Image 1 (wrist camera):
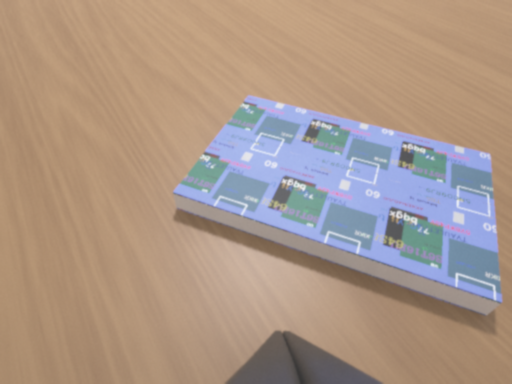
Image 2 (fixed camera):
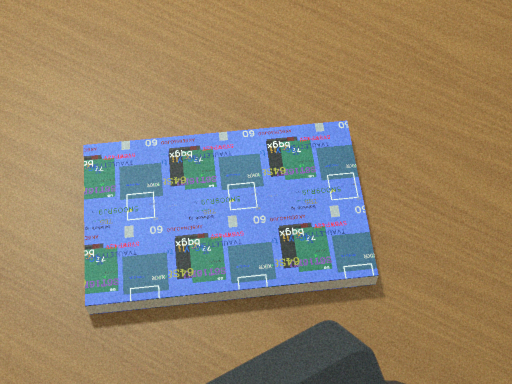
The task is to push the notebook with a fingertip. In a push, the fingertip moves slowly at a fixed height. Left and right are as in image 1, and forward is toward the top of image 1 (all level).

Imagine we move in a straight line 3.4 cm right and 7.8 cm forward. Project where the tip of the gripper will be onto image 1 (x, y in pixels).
[340, 190]

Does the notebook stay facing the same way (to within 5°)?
Yes
